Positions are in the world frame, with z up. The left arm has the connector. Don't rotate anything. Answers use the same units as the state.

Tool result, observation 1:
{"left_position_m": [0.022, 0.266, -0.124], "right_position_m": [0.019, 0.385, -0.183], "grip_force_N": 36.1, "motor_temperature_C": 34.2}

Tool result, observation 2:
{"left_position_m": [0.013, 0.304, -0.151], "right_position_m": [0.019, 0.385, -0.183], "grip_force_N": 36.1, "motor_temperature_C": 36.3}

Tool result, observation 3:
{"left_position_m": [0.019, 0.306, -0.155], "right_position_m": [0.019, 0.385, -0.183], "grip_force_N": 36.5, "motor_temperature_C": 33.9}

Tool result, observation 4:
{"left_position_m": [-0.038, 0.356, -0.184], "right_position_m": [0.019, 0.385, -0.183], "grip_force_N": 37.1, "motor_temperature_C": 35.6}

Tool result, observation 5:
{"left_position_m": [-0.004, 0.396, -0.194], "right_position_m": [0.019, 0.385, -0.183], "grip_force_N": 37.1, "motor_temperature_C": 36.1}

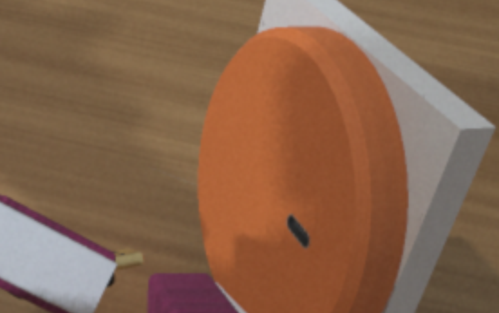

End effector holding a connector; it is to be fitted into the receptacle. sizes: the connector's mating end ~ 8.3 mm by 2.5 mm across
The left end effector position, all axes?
[-0.004, 0.396, -0.194]

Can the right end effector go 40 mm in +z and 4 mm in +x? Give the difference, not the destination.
[0.004, 0.000, 0.040]
